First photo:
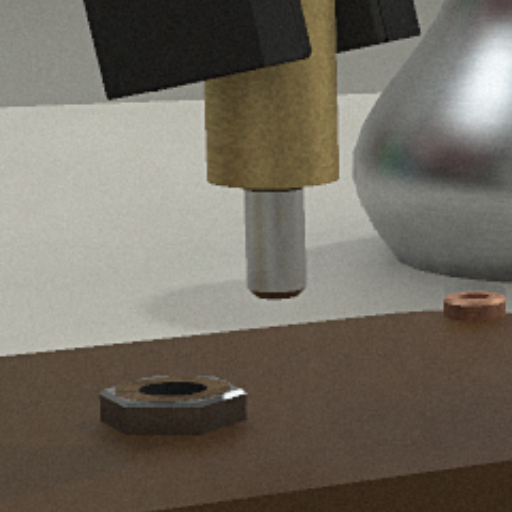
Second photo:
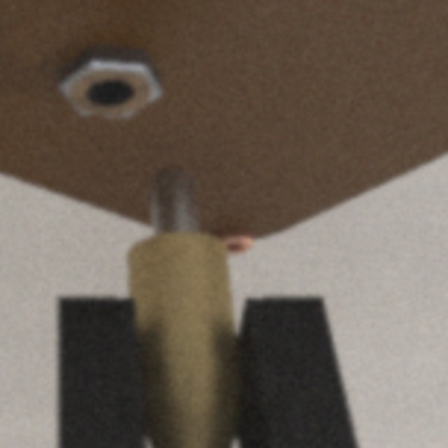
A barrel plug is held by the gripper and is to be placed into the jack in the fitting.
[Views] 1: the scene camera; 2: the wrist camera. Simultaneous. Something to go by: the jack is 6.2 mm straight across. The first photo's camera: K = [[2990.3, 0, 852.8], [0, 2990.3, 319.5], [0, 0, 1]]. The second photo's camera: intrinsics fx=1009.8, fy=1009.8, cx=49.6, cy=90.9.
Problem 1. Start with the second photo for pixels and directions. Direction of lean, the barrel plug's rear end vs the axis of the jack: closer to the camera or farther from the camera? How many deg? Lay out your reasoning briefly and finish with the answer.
Tip at [171, 174]
30 mm back along its center line: [189, 412]
If it were straight, that would be at [189, 412]
The difference has a component of 0.0 px farther from the camera
At about 2.63 px/mm, that's 0.0 / 2.63 = 0.0 mm
Its rear end leans asin(0.0 / 30) = 0° that way
=> 0 degrees
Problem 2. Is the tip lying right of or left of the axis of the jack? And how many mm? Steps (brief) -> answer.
Tip at [171, 174], jack at [110, 92]
Gap along the axis ≈ 7.9 mm
Pushed straight in, it lands at [167, 121]
Its miss has a component of 54.7 px right
Scale that way ≈ 7.81 px/mm
Offset = 54.7 / 7.81 = 7.0 mm
=> 7.0 mm right
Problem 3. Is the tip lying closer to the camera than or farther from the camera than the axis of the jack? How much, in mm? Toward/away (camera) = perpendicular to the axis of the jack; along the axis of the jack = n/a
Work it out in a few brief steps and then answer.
The second photo: tip at [171, 174], jack at [110, 92]
The first photo: tip at [277, 295], jack at [172, 389]
Let g be the gap along the axis, d the offset away from the second photo's camera, and s the offset to the right in the second photo
s ≈ 7.0 mm
In the second photo it looks 10.6 mm out along the axis: 0.83 g + 0.55 d - 0.02 s = 10.6
In the first photo it looks 9.8 mm across the axis (right is positive): 0.9 d + 0.44 s = 9.8
Solving: g = 8.0 mm, d = 7.5 mm
=> 7.5 mm farther
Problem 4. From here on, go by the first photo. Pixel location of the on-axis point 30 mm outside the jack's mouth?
[160, 65]
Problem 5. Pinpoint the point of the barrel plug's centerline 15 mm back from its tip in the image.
[272, 136]
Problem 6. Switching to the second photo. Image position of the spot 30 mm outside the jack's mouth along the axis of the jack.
[119, 321]
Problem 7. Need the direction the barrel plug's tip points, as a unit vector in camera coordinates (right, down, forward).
[0.00, -0.83, 0.56]
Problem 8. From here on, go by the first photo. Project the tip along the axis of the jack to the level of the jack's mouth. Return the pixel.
[279, 378]
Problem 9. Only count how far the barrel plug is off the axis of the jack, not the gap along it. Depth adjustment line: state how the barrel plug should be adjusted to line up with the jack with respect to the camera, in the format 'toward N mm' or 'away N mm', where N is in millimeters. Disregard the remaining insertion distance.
toward 3.1 mm
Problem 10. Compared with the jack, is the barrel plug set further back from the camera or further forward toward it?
Further back
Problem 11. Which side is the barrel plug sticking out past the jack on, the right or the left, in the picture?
right
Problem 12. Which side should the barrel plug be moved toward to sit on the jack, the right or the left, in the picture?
left
